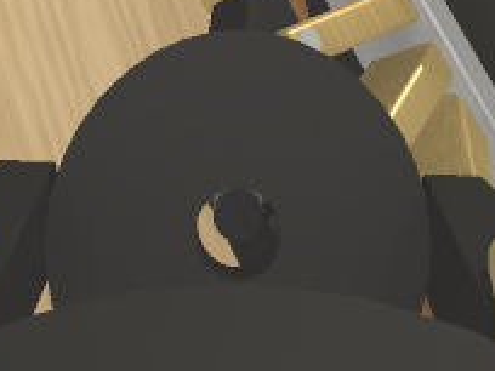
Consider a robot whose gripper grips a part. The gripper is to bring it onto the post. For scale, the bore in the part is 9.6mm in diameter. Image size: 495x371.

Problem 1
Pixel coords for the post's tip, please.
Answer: [238, 215]
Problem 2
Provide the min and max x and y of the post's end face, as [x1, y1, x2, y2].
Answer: [213, 188, 262, 242]
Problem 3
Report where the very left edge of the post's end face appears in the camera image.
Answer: [213, 215]
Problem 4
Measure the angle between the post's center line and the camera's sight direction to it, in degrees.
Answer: 16°
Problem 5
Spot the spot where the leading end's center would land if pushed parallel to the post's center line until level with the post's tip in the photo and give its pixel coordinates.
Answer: [238, 196]
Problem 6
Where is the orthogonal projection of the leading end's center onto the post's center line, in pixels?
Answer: [238, 243]
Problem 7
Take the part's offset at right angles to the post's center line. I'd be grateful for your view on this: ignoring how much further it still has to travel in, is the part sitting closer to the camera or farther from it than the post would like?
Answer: closer
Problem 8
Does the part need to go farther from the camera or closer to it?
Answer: Farther from the camera, by 2.3 mm.
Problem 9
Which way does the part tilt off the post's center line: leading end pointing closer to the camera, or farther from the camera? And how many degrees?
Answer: 0°
